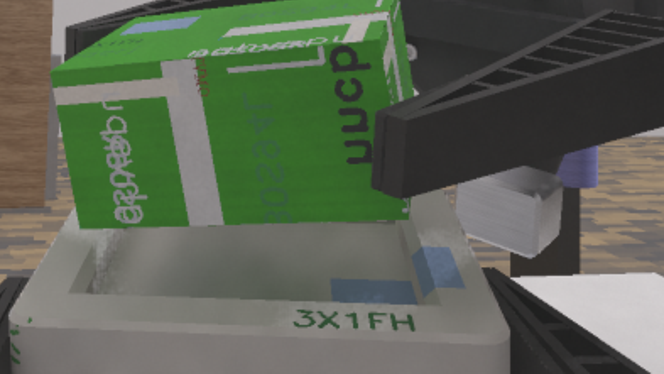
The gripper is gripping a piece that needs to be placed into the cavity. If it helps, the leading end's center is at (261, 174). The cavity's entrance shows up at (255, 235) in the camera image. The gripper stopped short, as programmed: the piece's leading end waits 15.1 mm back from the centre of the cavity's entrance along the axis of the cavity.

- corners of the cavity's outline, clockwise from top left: (129, 188), (394, 193), (427, 298), (82, 287)
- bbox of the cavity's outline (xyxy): [82, 188, 427, 298]
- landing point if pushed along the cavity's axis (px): (262, 254)
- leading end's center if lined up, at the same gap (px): (254, 159)
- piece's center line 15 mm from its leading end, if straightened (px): (259, 94)
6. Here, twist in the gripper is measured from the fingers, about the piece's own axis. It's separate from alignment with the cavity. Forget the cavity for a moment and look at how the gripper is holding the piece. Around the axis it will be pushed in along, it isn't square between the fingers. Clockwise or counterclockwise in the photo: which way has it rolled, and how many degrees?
counterclockwise, 25 degrees
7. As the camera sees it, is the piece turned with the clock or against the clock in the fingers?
against
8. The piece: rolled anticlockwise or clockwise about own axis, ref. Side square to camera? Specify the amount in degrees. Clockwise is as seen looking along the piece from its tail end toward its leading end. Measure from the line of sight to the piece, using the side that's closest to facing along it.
17° clockwise
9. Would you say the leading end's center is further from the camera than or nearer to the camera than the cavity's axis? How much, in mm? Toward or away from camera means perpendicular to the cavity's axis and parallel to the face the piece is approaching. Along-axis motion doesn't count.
7.5 mm nearer
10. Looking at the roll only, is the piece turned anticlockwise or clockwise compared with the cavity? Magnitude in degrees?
11° clockwise
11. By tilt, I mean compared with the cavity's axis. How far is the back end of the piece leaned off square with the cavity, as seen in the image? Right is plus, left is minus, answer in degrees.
-8°
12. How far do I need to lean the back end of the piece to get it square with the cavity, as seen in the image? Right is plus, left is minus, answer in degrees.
8°
